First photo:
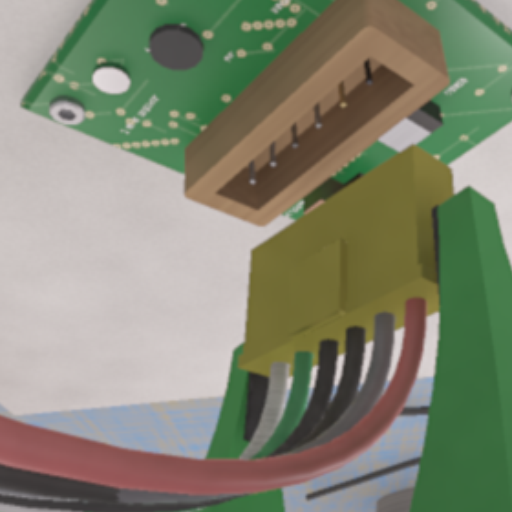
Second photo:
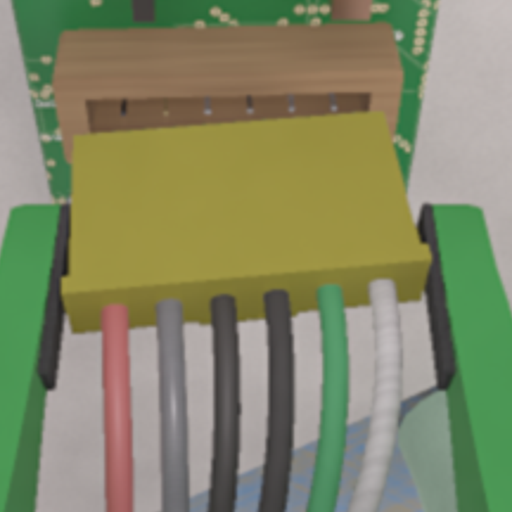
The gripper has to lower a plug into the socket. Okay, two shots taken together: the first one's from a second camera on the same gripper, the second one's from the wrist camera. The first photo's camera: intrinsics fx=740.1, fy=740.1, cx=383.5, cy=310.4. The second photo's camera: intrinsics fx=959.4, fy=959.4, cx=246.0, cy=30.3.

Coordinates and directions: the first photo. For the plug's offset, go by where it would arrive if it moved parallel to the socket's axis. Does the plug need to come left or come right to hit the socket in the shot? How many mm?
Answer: Left, 4.8 mm
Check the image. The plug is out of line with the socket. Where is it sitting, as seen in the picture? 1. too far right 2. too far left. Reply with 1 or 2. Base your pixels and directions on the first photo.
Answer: 1
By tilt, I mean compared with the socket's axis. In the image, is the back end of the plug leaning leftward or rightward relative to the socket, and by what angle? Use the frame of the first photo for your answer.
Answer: Leftward, 5.5°
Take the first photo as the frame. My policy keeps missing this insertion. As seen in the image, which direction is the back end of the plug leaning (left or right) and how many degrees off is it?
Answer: Left, 5.5 degrees
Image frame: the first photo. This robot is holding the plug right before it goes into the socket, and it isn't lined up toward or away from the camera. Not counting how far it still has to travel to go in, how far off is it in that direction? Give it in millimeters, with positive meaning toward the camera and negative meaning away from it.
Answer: -4.5 mm
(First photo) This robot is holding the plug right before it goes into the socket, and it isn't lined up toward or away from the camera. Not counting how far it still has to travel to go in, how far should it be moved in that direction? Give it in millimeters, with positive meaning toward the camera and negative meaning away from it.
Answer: +4.5 mm
